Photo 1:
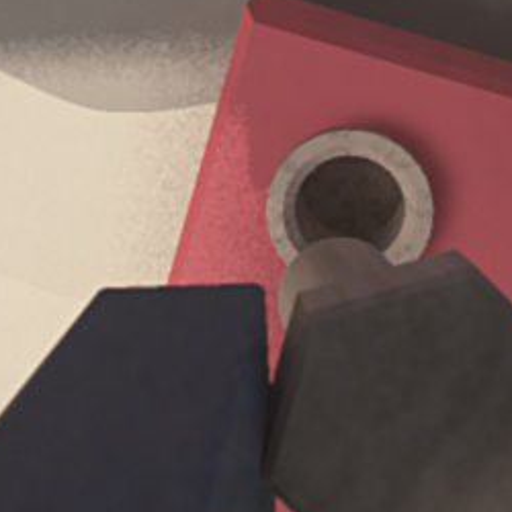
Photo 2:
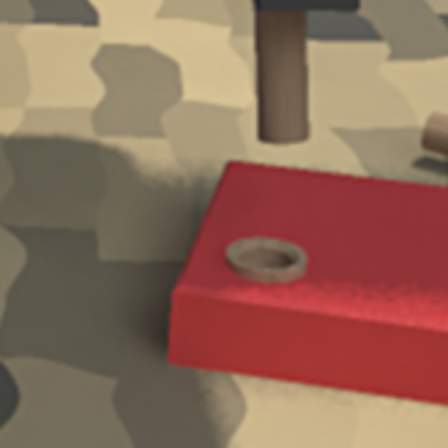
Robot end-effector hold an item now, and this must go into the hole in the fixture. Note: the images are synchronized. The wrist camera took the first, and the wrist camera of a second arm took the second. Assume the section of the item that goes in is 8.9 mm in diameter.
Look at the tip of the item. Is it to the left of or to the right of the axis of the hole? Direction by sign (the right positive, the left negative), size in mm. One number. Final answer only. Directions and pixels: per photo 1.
-0.1
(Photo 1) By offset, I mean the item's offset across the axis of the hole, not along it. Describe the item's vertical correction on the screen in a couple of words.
Move it up
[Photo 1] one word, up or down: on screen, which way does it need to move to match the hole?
up
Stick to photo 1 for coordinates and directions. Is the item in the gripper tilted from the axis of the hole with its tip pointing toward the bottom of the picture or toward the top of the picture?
down
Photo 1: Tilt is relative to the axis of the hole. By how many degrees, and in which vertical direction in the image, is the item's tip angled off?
5° down
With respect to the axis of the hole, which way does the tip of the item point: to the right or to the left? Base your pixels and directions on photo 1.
left
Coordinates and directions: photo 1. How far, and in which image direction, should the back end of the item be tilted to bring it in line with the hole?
9° to the left
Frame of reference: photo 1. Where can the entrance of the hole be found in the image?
(349,212)
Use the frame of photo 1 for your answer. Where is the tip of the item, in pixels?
(339,298)
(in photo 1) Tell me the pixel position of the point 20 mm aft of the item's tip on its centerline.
(382,363)
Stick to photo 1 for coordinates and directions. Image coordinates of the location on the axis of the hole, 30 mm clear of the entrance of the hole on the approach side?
(337,315)
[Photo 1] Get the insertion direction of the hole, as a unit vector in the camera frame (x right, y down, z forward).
[-0.01, -0.17, 0.99]
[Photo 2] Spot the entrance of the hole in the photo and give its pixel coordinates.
(266,254)
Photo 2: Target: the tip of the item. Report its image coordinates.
(283,138)
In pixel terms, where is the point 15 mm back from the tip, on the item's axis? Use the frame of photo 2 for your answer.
(281,53)
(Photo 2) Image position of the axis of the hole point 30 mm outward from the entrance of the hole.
(281,98)
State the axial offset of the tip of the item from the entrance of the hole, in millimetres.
22.5
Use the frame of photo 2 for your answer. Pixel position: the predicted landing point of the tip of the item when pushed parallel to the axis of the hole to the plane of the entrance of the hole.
(272,255)
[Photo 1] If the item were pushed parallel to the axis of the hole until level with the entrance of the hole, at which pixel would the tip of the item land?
(348,223)
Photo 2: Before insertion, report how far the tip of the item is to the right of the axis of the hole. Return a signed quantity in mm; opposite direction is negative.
1.0
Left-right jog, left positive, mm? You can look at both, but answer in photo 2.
1.0 mm
